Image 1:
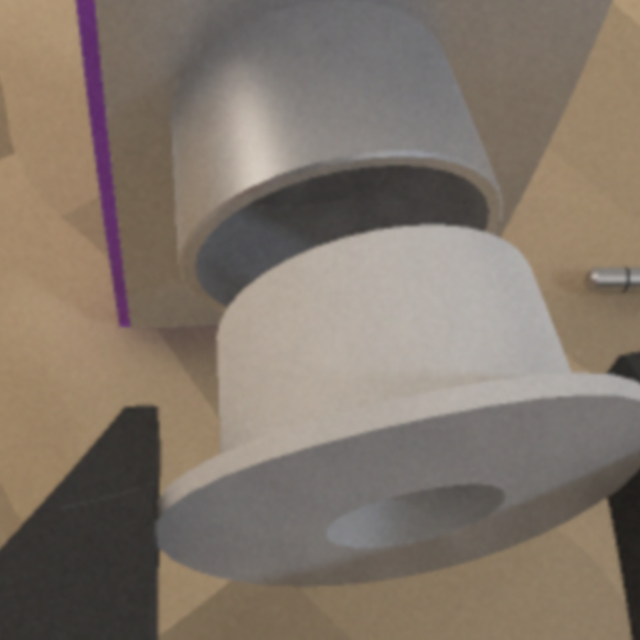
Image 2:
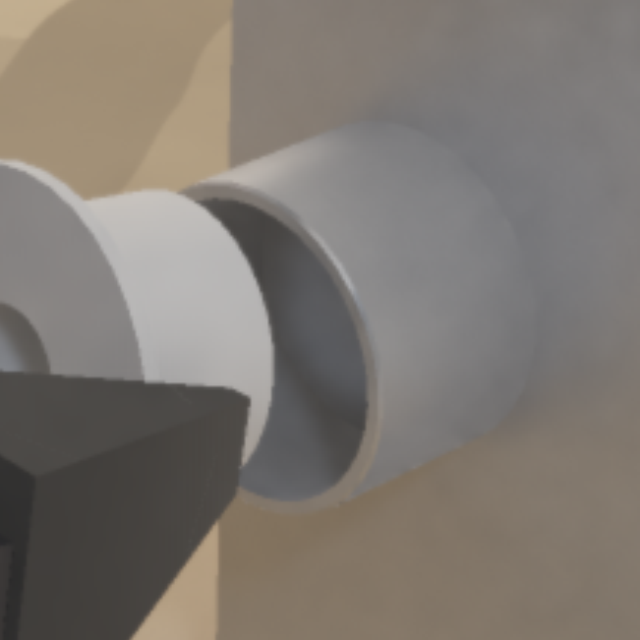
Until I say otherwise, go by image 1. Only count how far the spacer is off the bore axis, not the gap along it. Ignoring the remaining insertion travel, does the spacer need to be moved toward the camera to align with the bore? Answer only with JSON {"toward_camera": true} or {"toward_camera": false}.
{"toward_camera": false}

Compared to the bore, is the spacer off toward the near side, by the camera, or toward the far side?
Toward the near side, 5.6 mm.

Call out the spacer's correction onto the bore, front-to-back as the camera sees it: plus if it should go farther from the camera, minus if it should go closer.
+5.6 mm

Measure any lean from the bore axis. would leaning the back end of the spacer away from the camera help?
yes

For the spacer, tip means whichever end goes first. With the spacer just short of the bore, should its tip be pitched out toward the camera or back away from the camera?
Out toward the camera

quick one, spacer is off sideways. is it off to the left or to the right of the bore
to the right

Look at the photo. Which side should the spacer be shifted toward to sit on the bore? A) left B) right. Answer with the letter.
A
